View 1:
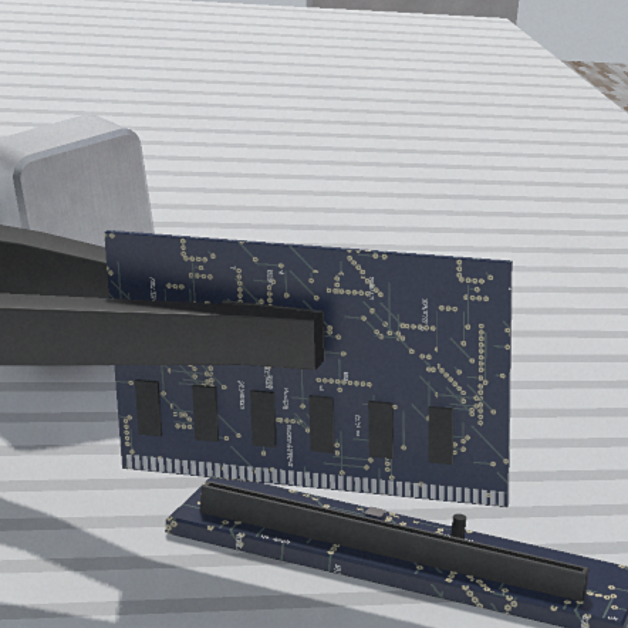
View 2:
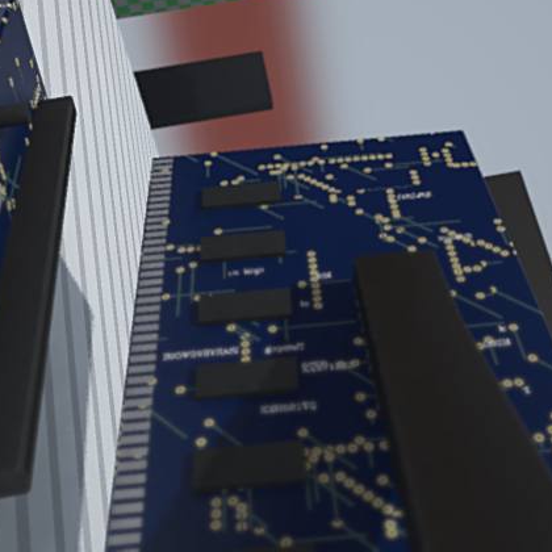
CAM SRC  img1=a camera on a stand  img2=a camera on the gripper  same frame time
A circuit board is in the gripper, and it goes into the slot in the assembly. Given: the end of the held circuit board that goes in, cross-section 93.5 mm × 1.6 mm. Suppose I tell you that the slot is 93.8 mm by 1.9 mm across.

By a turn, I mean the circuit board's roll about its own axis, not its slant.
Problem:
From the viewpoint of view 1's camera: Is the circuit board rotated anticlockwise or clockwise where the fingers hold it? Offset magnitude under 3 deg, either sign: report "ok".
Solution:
anticlockwise

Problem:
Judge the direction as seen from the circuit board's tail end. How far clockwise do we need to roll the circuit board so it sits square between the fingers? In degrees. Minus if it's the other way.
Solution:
+4

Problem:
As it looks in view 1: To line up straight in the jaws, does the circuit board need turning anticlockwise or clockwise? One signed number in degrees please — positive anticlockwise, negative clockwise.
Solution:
-4

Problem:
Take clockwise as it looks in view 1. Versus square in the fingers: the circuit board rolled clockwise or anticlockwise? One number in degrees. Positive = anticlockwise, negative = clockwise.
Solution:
+4
